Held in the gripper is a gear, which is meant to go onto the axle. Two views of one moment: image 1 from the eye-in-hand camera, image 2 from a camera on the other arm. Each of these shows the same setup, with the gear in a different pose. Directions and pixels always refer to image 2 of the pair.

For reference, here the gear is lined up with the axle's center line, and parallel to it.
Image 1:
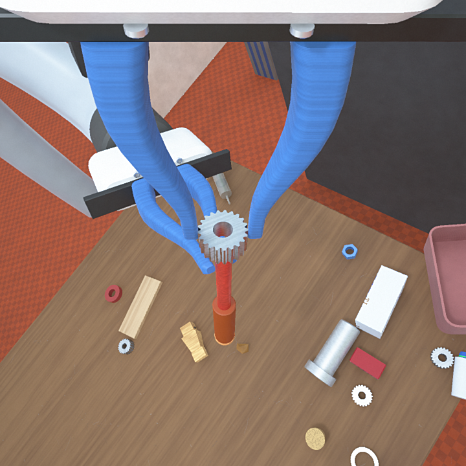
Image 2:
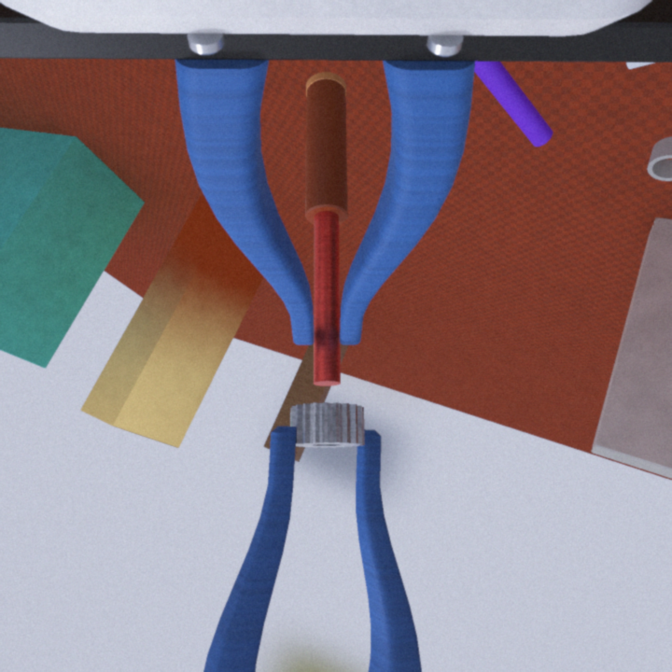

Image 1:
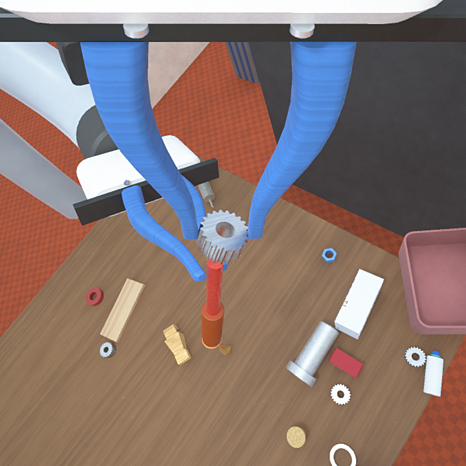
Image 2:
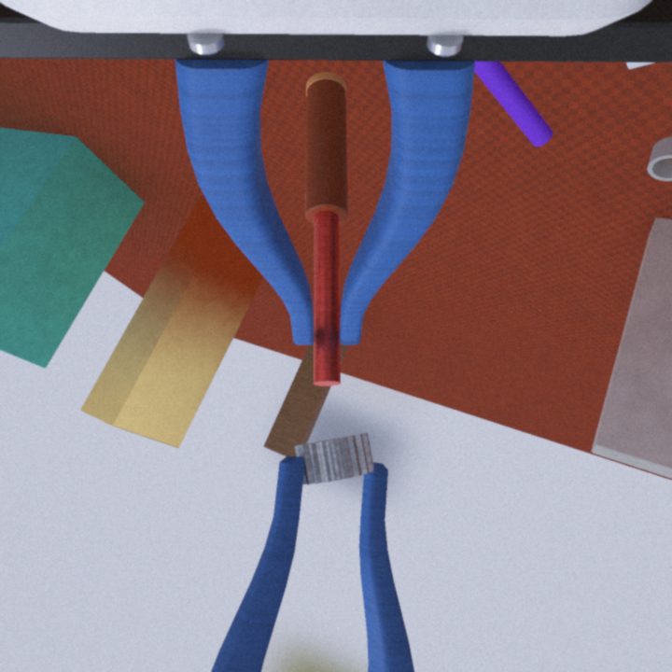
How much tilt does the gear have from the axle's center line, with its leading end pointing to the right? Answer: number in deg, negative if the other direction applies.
-9.7
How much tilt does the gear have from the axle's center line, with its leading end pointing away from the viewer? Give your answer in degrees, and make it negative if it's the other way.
-5.1
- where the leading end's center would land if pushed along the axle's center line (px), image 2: [331, 384]
